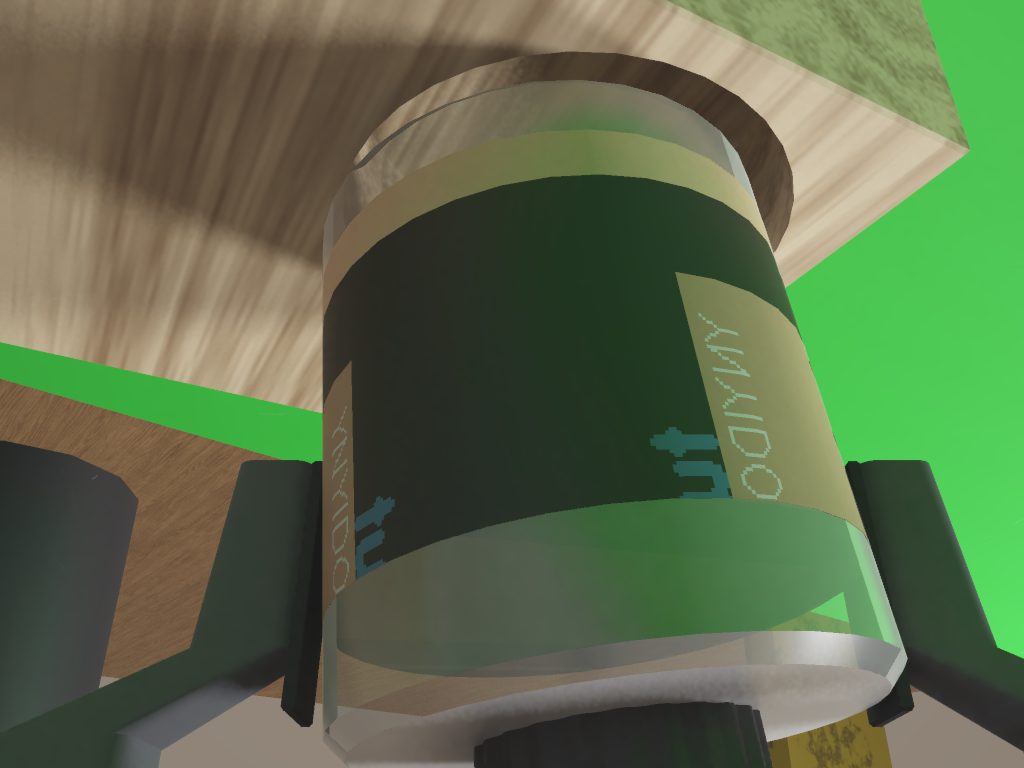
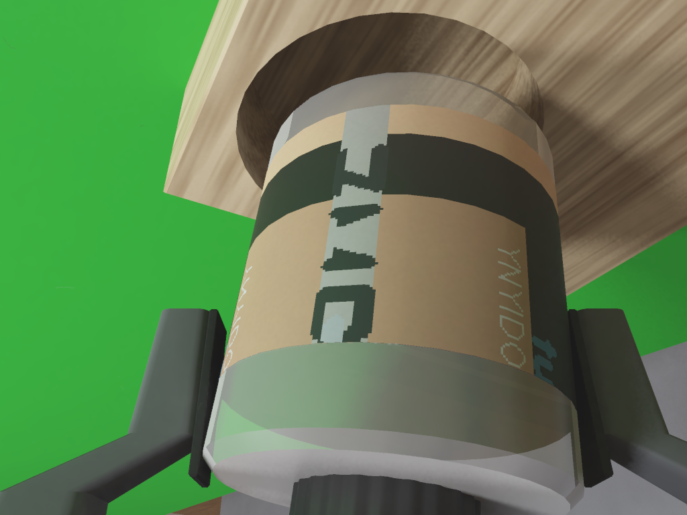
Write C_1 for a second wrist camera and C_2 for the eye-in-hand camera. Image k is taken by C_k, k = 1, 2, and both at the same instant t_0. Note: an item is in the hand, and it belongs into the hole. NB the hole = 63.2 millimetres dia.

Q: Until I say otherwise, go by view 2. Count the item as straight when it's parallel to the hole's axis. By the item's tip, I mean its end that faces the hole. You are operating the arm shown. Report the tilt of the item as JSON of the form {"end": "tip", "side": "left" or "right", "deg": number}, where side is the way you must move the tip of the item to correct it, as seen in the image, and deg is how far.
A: {"end": "tip", "side": "left", "deg": 6.4}
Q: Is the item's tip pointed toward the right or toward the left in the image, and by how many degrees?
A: Toward the right, 6.4°
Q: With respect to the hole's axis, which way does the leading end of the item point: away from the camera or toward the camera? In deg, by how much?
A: 0.8° toward
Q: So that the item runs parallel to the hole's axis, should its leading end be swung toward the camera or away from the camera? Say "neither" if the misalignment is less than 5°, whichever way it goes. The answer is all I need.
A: neither
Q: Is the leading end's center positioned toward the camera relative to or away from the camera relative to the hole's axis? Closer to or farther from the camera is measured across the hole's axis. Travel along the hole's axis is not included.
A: Away
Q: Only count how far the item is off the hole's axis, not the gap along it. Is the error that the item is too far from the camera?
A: Yes
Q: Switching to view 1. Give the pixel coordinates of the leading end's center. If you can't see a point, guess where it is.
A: (536, 239)
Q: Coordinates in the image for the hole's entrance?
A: (565, 231)
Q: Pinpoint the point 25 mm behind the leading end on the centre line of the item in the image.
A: (561, 396)
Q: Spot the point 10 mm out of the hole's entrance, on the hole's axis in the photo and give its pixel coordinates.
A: (567, 288)
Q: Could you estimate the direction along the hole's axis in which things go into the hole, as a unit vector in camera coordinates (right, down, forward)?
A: [0.00, -0.87, 0.49]
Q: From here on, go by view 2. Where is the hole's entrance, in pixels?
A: (388, 146)
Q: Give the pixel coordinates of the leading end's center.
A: (408, 174)
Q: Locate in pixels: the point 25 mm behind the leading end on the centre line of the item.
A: (401, 276)
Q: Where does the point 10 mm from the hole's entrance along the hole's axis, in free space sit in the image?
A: (390, 183)
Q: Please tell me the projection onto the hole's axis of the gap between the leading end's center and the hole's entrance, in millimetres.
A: 4.4
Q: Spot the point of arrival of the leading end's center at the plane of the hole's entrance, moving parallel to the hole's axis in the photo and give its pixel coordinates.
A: (407, 158)
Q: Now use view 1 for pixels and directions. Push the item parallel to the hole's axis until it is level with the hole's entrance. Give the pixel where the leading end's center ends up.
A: (536, 214)
